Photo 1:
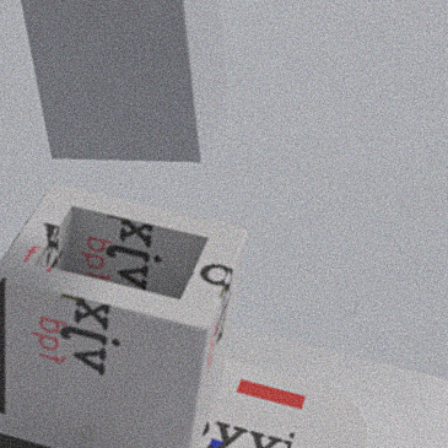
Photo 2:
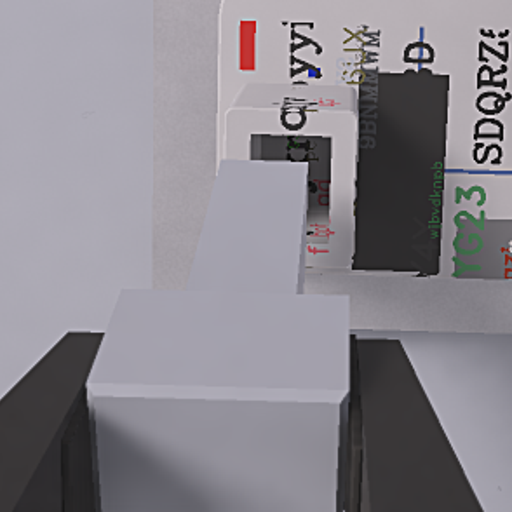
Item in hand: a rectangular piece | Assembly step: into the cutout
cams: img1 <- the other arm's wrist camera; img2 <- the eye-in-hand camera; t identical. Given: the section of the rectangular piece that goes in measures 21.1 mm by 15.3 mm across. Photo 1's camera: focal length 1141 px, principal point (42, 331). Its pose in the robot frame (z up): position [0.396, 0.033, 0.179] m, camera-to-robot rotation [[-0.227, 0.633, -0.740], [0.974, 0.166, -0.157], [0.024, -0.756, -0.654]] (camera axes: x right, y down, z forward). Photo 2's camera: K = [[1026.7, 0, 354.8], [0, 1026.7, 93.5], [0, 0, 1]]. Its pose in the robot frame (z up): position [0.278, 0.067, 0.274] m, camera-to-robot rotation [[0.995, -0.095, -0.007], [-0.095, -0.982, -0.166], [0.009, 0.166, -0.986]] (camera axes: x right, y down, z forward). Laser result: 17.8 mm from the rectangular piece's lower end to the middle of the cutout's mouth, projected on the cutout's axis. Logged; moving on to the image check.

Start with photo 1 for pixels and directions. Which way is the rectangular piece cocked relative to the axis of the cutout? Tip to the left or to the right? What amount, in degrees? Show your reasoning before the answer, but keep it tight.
Tip at (140, 132)
10 mm back along its center line: (131, 66)
If it were straight, that would be at (146, 67)
The difference has a component of 15.6 px to the left
At about 7.51 px/mm, that's 15.6 / 7.51 = 2.1 mm
Its rear end leans asin(2.1 / 10) = 12° that way, so its tip points to the right
So: 12° right

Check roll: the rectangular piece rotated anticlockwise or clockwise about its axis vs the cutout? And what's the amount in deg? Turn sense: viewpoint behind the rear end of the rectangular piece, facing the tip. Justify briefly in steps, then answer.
Across its tip, its midline runs from (70, 131) to (215, 134)
Matched to the cutout, that would run from (70, 131) to (215, 134)
So it's rolled about 0°
So: 0°

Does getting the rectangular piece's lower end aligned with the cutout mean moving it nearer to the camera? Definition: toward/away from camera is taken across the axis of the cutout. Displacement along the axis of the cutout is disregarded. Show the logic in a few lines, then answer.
Photo 1: tip at (140, 132), cutout at (123, 250)
Photo 2: tip at (264, 213), cutout at (289, 189)
Let g be the gap along the axis, d the offset away from photo 1's camera, and s the offset to the right in photo 1
s ≈ 1.0 mm
In photo 1 it looks 16.4 mm out along the axis: 0.8 g + 0.6 d = 16.4
In photo 2 it looks -3.6 mm across the axis (right is positive): -0.91 d - 0.41 s = -3.6
Solving: g = 17.9 mm, d = 3.5 mm
So: Yes

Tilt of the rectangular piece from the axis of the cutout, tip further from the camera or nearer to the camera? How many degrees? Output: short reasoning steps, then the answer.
If it were straight, the rectangular piece would be seen about 59° from end-on
It's seen about 63° from end-on
Its rear end leans 63 - 59 = 4° further from the camera, so its tip points nearer to the camera
So: 4° nearer

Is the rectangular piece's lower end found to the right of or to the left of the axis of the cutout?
Right

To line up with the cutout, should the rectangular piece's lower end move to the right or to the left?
Left

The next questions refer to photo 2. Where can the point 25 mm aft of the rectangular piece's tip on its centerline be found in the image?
(251, 290)

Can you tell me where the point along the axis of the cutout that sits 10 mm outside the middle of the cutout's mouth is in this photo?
(286, 203)

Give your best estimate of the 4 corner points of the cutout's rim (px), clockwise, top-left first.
(250, 133), (332, 136), (328, 243), (248, 241)

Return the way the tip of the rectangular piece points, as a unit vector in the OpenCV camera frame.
[0.00, -0.37, 0.93]

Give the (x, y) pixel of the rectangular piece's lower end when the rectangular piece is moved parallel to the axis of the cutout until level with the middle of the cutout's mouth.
(271, 188)

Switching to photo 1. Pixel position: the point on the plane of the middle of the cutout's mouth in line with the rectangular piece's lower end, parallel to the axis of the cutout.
(131, 237)

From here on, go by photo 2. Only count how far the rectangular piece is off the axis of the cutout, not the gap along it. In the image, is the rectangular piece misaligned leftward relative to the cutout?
Yes
